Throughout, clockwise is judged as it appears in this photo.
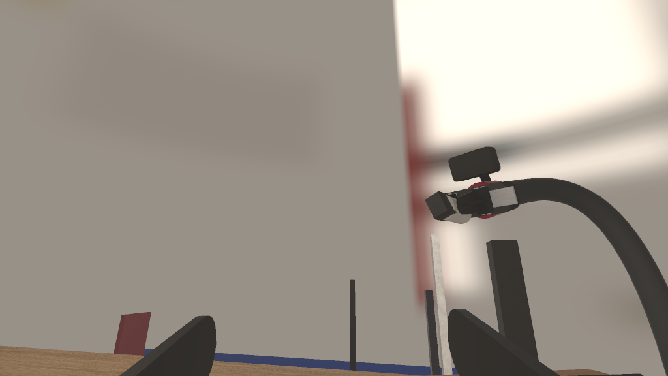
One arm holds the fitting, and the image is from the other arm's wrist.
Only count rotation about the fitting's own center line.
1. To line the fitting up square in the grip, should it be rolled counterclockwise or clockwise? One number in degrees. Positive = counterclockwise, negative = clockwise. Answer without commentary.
-21
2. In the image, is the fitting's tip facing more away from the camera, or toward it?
toward
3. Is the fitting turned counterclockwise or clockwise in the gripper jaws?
counterclockwise
